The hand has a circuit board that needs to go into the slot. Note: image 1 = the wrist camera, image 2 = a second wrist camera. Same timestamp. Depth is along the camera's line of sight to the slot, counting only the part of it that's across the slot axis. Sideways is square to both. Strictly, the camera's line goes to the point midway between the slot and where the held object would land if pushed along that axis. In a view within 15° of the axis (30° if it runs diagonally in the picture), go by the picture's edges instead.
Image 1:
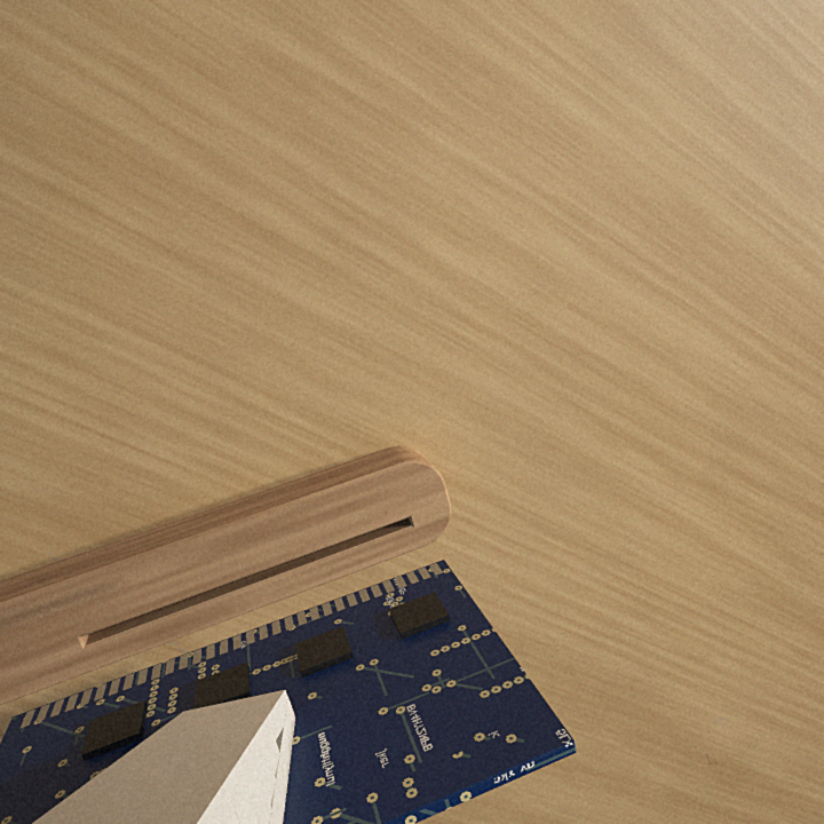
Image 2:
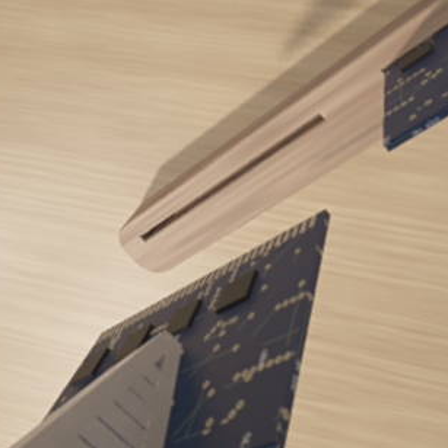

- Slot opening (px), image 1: (254, 579)
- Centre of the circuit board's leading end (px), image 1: (242, 637)
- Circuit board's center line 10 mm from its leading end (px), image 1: (244, 674)
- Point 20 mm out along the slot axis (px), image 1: (258, 631)
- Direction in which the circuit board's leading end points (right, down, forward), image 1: [-0.26, -0.22, 0.94]
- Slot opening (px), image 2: (223, 184)
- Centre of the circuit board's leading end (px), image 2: (201, 280)
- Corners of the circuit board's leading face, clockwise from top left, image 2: (105, 329), (320, 211), (325, 217), (110, 334)
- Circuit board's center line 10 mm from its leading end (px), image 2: (183, 316)
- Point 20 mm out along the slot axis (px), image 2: (197, 228)
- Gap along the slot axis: 31.6 mm
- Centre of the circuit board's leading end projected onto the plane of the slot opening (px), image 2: (241, 200)
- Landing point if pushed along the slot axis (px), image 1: (239, 552)
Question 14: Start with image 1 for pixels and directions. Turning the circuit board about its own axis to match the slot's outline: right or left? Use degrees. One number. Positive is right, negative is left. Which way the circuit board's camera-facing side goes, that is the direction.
-1
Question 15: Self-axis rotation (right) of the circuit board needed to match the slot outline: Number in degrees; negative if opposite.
-1
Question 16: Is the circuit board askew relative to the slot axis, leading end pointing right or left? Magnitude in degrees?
0°
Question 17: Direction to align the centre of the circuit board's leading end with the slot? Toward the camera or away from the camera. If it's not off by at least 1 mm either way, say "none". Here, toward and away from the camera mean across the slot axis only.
Away
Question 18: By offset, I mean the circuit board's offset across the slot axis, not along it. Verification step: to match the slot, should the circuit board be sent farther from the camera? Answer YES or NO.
YES
